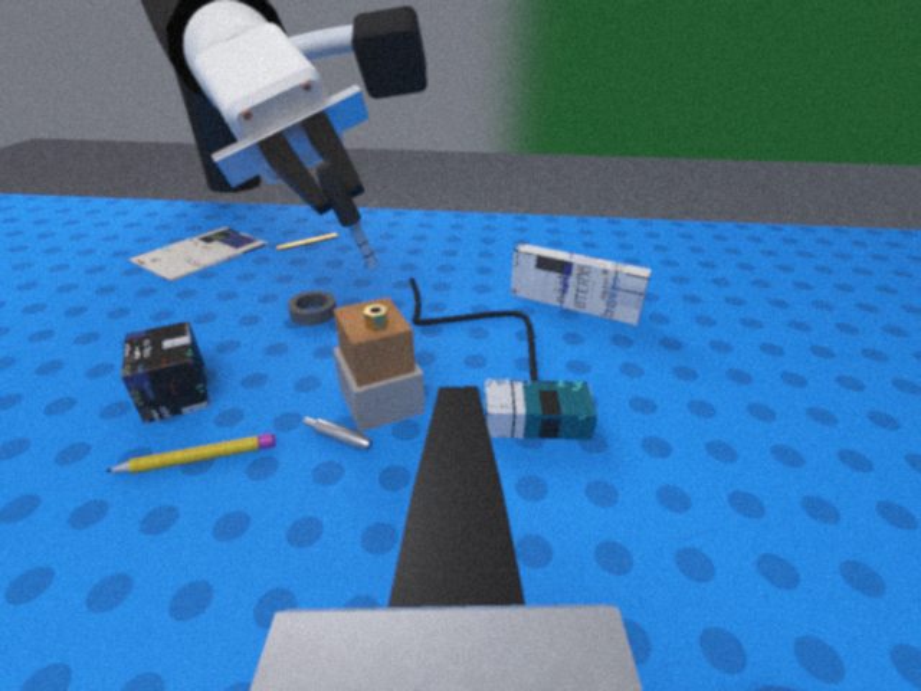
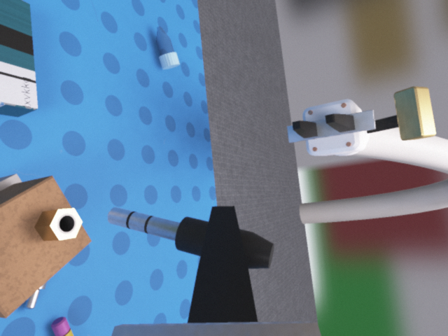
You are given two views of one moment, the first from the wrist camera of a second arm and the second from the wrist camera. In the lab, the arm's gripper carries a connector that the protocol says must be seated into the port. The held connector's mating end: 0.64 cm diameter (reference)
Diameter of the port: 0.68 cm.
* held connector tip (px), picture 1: x=374, y=267
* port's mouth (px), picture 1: x=375, y=310
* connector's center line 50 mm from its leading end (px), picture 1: x=333, y=185
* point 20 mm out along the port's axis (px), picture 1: x=372, y=279
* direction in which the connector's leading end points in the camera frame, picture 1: [0.29, 0.70, 0.66]
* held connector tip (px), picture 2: x=111, y=214
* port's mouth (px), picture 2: x=66, y=223
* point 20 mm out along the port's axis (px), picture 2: x=99, y=220
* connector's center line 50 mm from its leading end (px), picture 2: x=239, y=247
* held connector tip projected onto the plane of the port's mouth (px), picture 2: x=65, y=219
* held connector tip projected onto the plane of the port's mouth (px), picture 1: x=378, y=309
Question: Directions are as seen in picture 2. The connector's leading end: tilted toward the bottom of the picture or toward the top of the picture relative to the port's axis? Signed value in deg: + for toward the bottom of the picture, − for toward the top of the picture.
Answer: -17
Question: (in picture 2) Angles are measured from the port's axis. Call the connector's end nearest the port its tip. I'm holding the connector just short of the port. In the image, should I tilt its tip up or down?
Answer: Down
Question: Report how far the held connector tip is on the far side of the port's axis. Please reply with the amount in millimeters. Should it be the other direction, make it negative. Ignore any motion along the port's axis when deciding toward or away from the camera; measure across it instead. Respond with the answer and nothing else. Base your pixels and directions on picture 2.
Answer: -1
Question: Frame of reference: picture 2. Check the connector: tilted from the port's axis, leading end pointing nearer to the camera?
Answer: yes
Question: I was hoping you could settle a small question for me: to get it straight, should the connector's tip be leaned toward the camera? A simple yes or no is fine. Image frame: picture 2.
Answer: No
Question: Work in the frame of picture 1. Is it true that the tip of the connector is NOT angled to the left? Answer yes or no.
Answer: yes
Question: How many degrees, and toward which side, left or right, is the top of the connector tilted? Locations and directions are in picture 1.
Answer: 19 degrees, left
